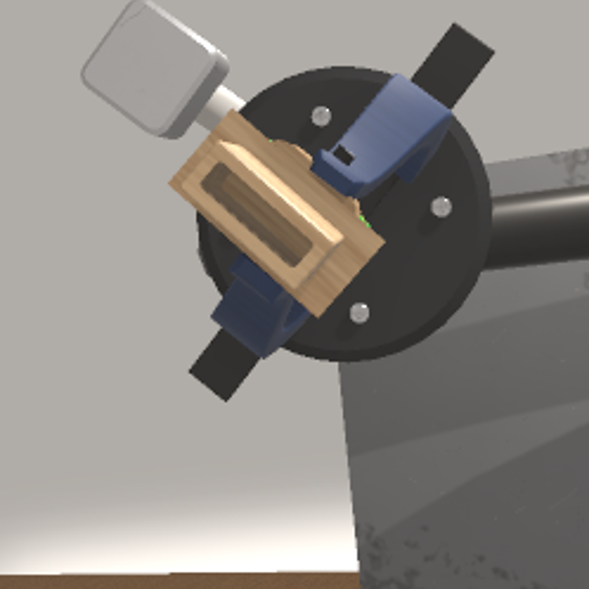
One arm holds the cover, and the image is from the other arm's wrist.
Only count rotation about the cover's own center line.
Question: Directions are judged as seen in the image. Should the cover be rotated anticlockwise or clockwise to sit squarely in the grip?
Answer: Anticlockwise
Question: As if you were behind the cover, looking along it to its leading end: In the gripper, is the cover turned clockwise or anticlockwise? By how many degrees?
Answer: 4 degrees anticlockwise
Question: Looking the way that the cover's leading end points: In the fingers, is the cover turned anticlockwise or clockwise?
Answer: Anticlockwise
